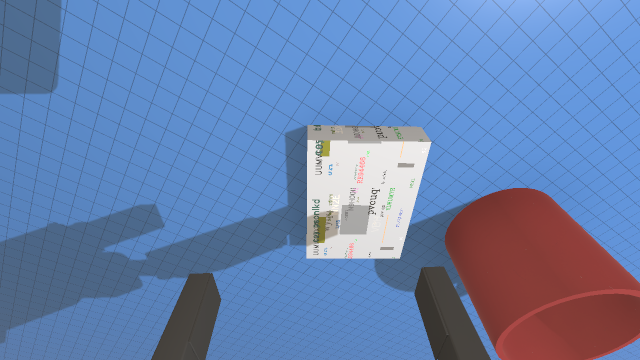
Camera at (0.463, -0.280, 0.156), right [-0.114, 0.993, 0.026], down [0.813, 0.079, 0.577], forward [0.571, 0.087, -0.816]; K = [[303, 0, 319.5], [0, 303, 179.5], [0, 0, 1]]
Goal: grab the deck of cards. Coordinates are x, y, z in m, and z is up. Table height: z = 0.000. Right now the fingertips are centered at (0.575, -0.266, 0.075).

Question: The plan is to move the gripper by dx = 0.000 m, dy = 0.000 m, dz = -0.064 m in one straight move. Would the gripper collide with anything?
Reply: Yes

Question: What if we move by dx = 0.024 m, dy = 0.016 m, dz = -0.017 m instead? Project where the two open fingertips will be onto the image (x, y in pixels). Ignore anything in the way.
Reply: (258, 288) and (422, 284)

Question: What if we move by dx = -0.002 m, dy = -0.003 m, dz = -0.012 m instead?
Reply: (217, 261) and (405, 256)

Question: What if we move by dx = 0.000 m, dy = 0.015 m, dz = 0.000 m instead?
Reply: (251, 288) and (449, 283)

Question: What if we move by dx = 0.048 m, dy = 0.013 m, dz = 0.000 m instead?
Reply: (248, 343) and (413, 338)

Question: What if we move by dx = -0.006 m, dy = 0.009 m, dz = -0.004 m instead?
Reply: (238, 272) and (438, 266)

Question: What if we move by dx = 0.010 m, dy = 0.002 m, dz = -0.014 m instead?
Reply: (230, 273) and (407, 268)
